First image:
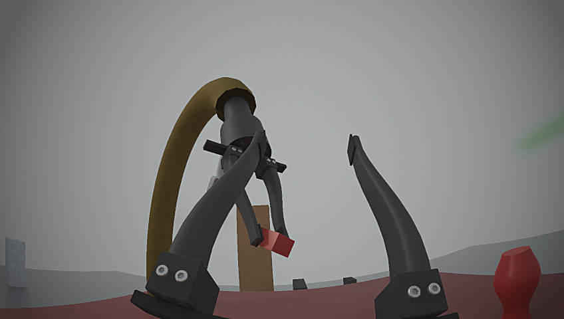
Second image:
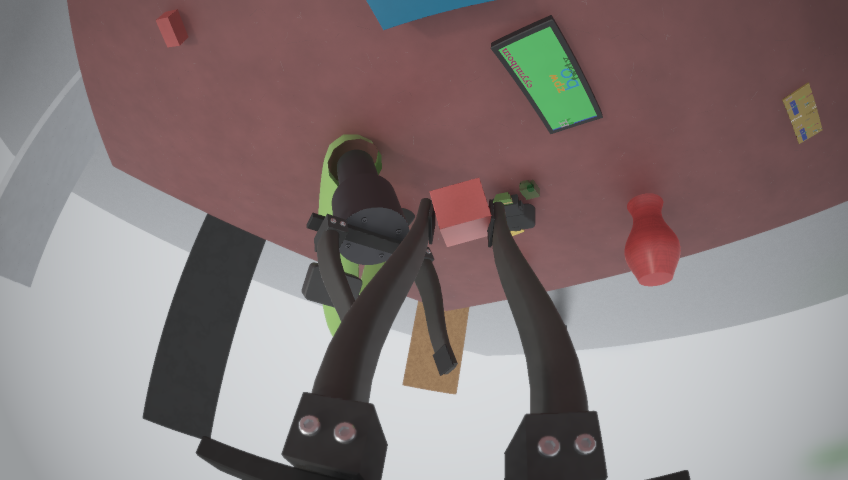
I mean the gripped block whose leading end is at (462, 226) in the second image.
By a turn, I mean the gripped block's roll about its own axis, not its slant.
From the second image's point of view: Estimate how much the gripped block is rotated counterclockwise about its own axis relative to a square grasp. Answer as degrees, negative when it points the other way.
18.2

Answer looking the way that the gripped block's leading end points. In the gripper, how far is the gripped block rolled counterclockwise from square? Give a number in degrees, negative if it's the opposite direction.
18.2

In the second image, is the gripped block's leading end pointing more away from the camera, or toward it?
away

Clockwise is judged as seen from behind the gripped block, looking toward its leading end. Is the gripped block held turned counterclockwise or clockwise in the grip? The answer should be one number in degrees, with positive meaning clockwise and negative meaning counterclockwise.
-18.2

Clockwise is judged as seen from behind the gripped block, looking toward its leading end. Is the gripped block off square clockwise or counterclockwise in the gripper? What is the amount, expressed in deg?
18.2 degrees counterclockwise
